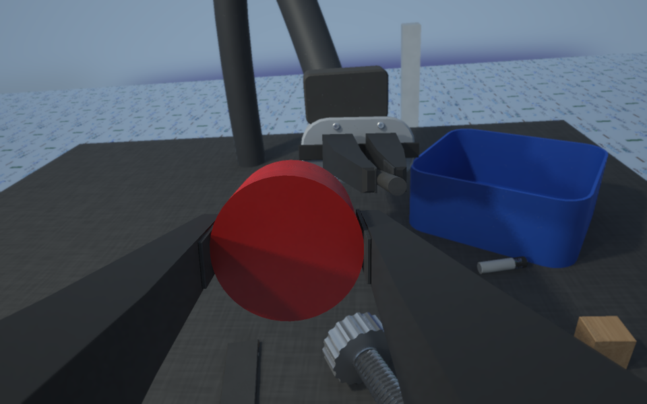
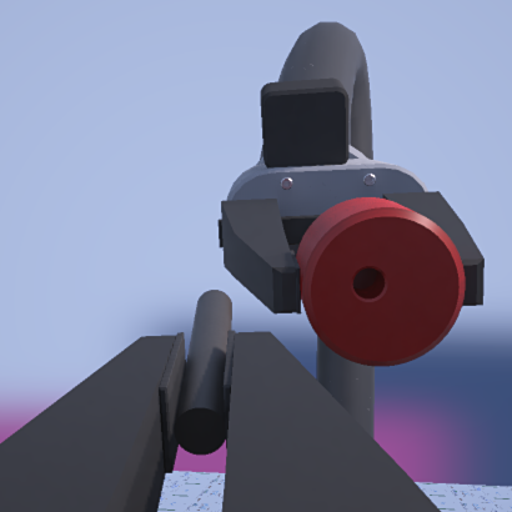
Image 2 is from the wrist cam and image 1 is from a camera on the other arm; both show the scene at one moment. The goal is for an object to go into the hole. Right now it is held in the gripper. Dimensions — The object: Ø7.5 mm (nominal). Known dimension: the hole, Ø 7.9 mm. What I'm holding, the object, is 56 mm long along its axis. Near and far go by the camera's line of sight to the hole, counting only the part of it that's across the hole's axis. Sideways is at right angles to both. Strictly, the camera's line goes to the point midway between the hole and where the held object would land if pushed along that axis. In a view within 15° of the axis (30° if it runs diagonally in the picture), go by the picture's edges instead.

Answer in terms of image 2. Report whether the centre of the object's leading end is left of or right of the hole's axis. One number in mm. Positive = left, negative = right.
37.1

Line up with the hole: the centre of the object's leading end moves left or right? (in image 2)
right

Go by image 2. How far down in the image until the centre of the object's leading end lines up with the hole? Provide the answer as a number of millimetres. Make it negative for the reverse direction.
1.0

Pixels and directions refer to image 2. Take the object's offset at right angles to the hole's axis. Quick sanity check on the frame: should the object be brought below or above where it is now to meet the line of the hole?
Below

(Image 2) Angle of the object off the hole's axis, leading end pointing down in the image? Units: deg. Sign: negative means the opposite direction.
-6

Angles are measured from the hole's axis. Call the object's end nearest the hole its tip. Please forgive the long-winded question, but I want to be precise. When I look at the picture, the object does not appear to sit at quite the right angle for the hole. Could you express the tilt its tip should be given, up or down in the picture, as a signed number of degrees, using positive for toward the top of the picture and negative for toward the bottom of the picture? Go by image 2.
-6°
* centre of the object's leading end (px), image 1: [397, 186]
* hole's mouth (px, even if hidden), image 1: [304, 214]
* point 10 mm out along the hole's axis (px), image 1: [305, 206]
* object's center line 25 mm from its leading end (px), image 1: [387, 181]
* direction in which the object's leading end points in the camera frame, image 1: [0.02, 0.13, -0.99]
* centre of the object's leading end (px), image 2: [214, 306]
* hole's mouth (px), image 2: [369, 284]
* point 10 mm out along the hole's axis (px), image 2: [375, 292]
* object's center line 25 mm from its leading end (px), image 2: [209, 350]
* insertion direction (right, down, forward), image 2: [0.01, -0.21, 0.98]
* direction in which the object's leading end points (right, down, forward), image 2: [0.01, -0.31, 0.95]
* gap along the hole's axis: 30.0 mm
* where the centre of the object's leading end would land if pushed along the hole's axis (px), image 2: [219, 280]
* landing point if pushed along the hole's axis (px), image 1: [414, 203]
